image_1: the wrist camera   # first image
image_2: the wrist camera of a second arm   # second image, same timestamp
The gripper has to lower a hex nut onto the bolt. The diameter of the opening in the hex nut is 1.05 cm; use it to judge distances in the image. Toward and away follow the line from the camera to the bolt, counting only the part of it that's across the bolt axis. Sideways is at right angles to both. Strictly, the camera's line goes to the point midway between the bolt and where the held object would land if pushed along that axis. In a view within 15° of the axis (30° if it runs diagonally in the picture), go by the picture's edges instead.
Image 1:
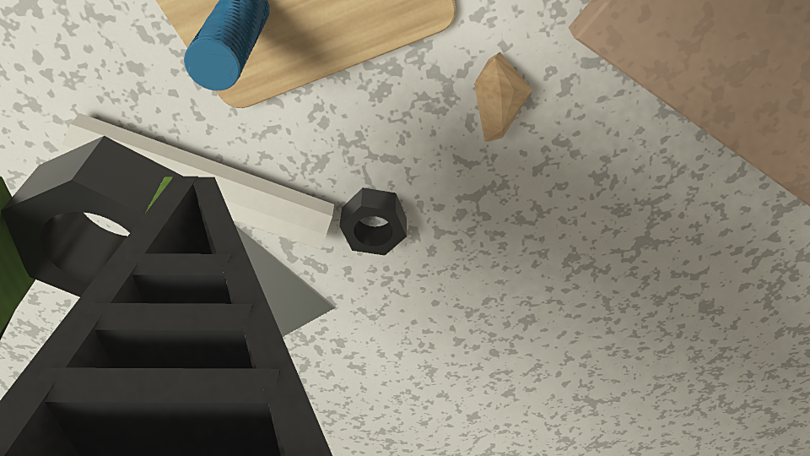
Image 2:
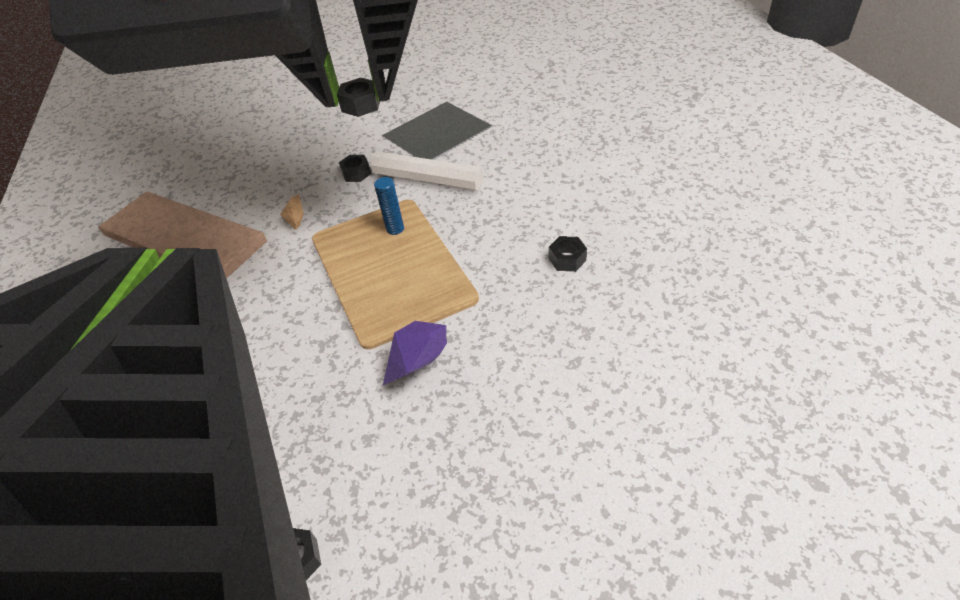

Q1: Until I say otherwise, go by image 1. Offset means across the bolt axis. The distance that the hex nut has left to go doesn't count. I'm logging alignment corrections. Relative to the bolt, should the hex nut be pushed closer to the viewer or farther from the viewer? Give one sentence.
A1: It should be pushed farther from the viewer.
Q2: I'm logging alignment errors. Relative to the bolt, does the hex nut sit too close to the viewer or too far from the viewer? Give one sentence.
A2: It sits too close to the viewer.
